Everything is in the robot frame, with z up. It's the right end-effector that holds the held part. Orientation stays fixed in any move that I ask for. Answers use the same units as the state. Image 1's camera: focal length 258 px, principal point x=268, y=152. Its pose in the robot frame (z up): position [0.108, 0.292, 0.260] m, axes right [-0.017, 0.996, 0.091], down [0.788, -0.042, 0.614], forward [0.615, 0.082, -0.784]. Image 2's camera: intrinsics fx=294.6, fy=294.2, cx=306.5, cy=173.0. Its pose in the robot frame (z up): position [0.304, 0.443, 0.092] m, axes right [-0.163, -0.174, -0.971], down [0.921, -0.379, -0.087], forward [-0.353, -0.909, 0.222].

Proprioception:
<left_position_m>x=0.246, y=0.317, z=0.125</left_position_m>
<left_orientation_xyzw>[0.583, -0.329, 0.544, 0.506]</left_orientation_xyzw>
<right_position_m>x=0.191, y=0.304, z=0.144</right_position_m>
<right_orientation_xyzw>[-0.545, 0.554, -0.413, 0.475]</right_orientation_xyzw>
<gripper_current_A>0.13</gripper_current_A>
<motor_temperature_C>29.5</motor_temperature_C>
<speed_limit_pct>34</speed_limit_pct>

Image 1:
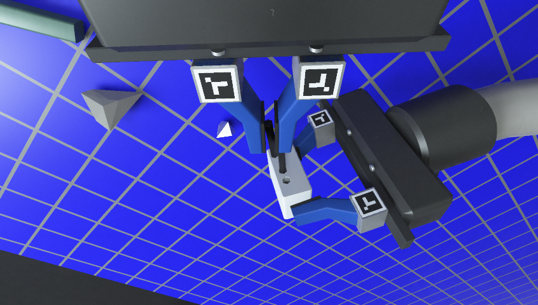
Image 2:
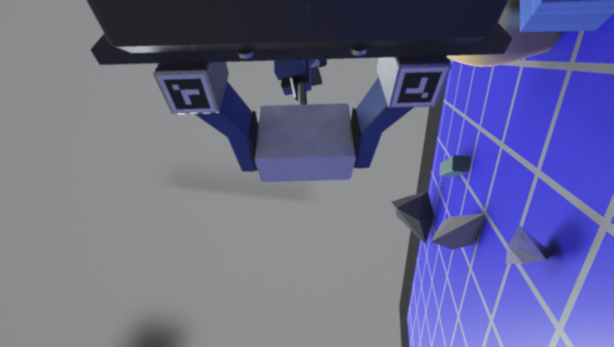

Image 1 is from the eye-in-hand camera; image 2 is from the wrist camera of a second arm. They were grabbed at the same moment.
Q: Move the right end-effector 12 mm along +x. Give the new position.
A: x=0.203, y=0.304, z=0.144
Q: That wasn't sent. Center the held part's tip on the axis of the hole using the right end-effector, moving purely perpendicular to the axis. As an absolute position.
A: x=0.191, y=0.310, z=0.149
